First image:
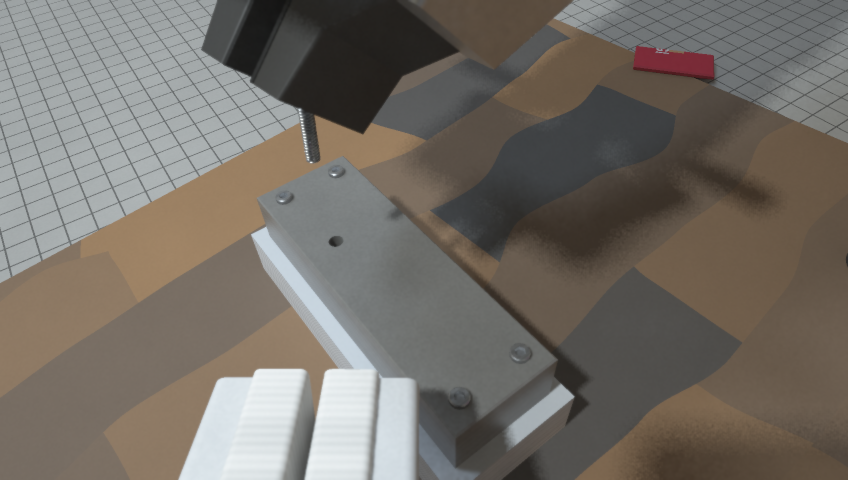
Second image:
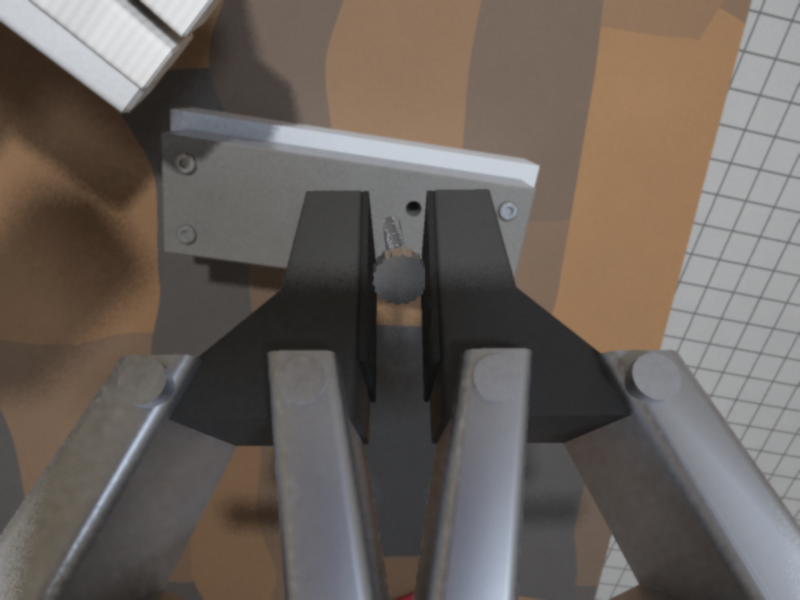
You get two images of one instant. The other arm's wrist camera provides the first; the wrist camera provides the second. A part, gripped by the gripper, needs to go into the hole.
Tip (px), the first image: (313, 159)
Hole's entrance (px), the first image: (336, 241)
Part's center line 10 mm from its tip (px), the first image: (306, 114)
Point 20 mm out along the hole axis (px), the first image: (322, 180)
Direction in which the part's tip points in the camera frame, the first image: [0.00, 0.74, 0.67]
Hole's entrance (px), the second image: (413, 208)
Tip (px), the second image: (391, 223)
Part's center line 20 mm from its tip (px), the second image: (399, 272)
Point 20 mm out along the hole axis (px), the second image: (417, 230)
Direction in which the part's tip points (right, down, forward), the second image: [-0.07, -0.46, 0.89]
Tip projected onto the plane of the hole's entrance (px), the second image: (391, 191)
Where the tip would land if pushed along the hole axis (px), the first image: (336, 261)

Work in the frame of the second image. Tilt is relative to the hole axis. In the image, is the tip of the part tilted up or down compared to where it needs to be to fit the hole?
up

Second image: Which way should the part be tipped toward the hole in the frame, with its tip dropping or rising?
dropping

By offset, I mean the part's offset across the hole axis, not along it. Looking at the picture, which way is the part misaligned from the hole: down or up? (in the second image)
Up

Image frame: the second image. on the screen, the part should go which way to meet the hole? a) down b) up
a

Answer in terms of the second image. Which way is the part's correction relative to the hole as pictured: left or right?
Right

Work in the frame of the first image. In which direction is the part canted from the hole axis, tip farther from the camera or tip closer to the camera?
Closer

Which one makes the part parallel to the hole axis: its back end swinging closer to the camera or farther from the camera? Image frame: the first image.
Closer

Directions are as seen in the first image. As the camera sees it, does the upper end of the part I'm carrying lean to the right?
Yes

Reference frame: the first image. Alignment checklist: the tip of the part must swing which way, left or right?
right
